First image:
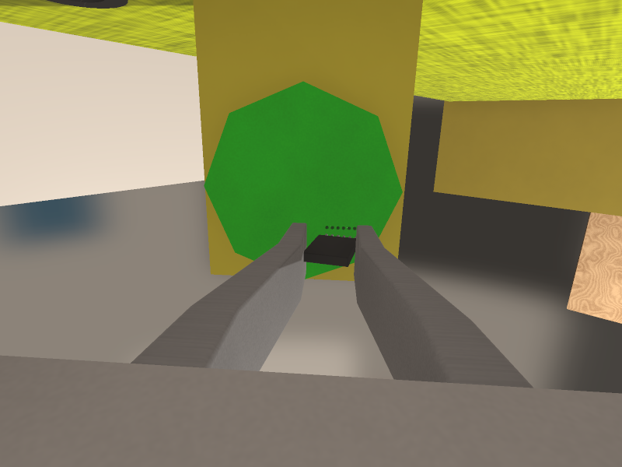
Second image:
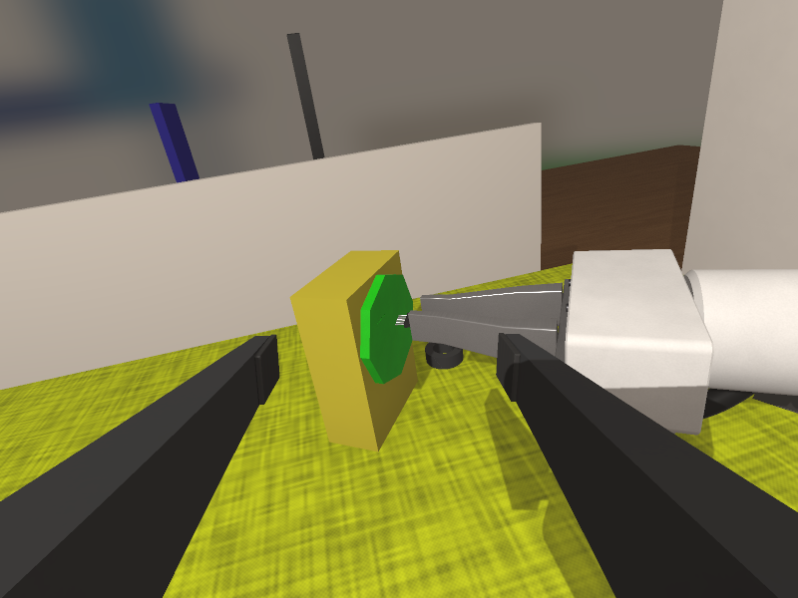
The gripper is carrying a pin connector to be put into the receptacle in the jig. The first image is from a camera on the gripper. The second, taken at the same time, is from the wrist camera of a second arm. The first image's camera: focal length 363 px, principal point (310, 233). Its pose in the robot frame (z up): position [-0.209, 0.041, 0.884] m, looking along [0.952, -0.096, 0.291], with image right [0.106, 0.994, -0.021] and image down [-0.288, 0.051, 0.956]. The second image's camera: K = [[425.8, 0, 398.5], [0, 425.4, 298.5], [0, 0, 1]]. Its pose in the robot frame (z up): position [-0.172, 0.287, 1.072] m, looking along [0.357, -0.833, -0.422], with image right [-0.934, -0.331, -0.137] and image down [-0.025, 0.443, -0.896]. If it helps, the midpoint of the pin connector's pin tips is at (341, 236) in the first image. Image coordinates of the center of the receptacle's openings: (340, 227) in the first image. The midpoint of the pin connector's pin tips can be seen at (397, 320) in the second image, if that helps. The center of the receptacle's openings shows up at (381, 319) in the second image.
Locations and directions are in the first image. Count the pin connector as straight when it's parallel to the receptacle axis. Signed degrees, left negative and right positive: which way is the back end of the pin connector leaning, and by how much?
-11°
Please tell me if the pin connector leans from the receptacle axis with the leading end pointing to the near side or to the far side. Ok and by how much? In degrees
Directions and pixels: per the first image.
2° to the far side
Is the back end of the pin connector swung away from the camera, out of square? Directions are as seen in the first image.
No
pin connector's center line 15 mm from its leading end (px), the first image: (333, 246)
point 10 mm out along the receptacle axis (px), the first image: (341, 234)
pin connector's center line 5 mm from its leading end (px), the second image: (403, 319)
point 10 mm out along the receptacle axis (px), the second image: (393, 319)
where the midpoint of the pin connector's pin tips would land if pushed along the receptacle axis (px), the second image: (381, 319)
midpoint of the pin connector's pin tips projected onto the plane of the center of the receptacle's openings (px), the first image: (340, 227)
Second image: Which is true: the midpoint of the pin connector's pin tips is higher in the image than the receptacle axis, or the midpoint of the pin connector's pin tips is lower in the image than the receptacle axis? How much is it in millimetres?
0.0 mm
